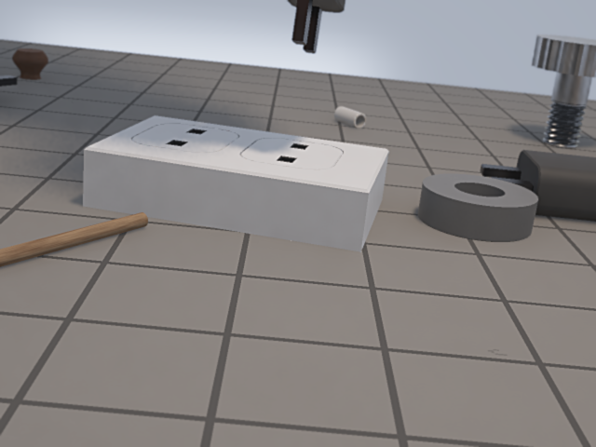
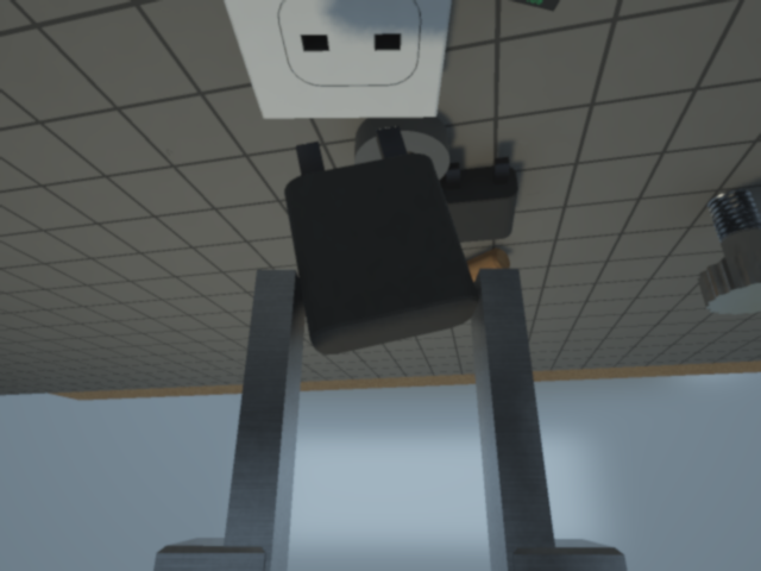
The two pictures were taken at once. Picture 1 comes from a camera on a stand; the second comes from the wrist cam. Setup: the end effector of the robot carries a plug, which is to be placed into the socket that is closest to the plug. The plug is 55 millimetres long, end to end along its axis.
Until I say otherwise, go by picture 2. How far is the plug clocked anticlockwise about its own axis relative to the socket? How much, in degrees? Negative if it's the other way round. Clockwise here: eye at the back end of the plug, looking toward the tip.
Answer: 0.1

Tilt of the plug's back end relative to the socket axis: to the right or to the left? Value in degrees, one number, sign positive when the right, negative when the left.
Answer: 13.0
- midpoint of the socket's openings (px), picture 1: (293, 152)
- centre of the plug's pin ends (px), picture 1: (304, 48)
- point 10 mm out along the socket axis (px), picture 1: (296, 125)
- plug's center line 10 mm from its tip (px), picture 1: (308, 19)
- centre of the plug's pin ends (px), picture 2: (347, 139)
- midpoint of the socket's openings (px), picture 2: (351, 42)
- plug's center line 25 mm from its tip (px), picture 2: (367, 215)
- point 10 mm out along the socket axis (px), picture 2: (350, 66)
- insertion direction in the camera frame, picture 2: [0.00, -0.92, 0.40]
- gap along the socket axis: 37.1 mm
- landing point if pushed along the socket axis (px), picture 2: (351, 42)
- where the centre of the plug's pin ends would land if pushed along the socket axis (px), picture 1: (293, 152)

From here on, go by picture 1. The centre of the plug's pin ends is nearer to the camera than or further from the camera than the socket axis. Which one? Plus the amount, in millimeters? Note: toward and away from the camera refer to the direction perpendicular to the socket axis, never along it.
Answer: 0.0 mm
